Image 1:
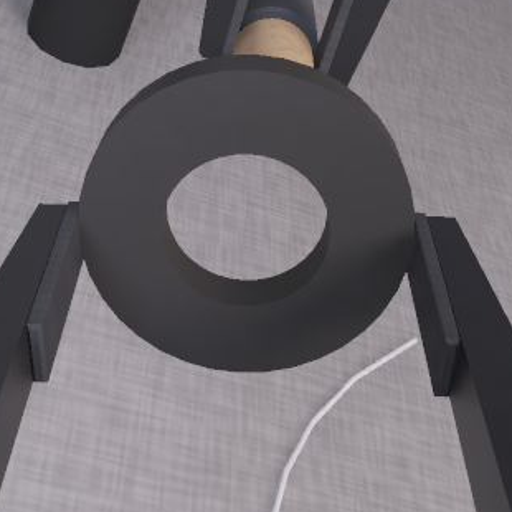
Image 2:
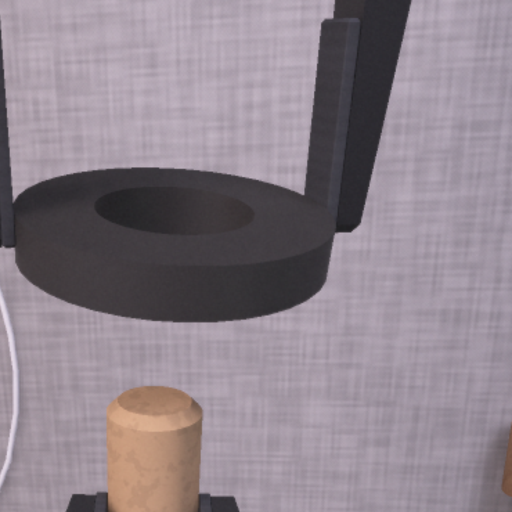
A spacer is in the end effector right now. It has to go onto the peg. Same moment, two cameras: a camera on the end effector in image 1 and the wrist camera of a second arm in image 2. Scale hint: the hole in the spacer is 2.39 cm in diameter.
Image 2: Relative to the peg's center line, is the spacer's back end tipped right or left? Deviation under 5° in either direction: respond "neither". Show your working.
Leading end at (171, 259)
10 mm back along its center line: (175, 193)
If it were straight, that would be at (172, 191)
The difference has a component of 2.6 px right
At about 6.77 px/mm, that's 2.6 / 6.77 = 0.4 mm
Its back end leans asin(0.4 / 10) = 2° that way, so its leading end points left
Answer: neither
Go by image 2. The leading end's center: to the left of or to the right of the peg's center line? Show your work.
Leading end at (171, 259), peg at (154, 400)
Gap along the axis ≈ 21.2 mm
Pushed straight on, it lands at (168, 386)
Its miss has a component of 13.3 px right
Scale that way ≈ 6.09 px/mm
Offset = 13.3 / 6.09 = 2.2 mm
Answer: Right
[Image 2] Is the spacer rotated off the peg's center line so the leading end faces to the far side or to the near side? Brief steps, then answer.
If it were straight, the spacer would be seen about 76° from end-on
It's seen about 70° from end-on
Its back end leans 76 - 70 = 6° to the near side, so its leading end points to the far side
Answer: Far side
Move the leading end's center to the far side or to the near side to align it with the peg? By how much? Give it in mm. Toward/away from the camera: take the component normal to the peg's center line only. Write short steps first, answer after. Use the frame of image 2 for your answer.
Image 2: leading end at (171, 259), peg at (154, 400)
Image 1: leading end at (246, 209), peg at (271, 117)
Let g be the gap along the axis, d the offset away from image 2's camera, and s the offset to the right in image 2
s ≈ 2.2 mm
In image 2 it looks 21.7 mm out along the axis: 0.92 g + 0.4 d = 21.7
In image 1 it looks 13.5 mm out along the axis: 0.44 g + 0.86 d - 0.28 s = 13.5
Solving: g = 21.2 mm, d = 5.6 mm
Answer: Near side, 5.6 mm
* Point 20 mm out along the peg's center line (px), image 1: (272, 177)
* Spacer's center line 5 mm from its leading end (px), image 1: (245, 224)
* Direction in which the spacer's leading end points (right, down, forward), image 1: [0.04, -0.43, 0.90]
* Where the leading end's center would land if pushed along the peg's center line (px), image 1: (248, 144)
